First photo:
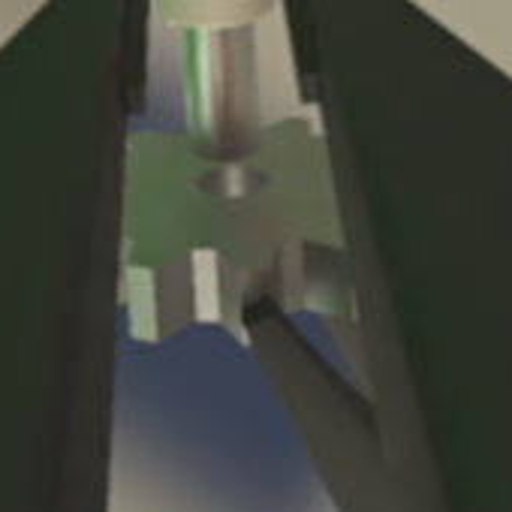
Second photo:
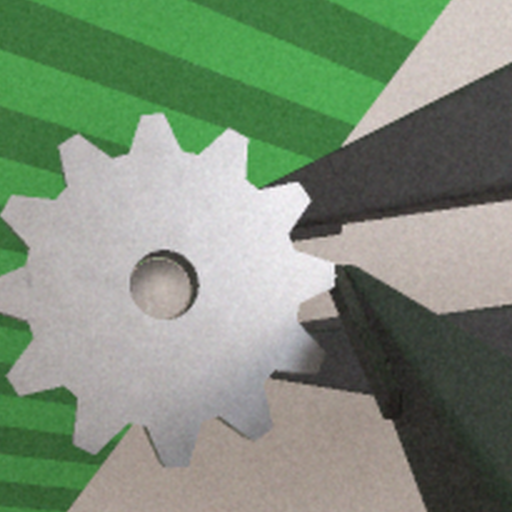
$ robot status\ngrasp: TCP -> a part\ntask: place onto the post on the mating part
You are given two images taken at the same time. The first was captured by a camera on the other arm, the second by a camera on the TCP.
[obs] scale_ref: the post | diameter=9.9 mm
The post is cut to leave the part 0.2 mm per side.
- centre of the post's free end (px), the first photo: [225, 144]
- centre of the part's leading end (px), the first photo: [231, 181]
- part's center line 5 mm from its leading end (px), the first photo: [234, 216]
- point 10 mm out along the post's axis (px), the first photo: [229, 211]
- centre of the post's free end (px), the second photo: [158, 289]
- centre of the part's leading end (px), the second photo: [158, 290]
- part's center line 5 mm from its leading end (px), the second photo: [161, 287]
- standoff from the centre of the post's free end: 5.6 mm
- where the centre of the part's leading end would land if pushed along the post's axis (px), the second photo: [158, 292]
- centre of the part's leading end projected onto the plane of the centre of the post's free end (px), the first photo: [229, 143]
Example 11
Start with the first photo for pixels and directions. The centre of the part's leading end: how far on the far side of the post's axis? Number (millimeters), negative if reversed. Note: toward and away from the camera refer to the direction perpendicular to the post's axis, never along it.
0.1
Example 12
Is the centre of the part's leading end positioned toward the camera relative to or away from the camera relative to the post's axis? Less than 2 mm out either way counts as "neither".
neither
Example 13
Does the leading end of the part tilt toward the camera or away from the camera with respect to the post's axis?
away
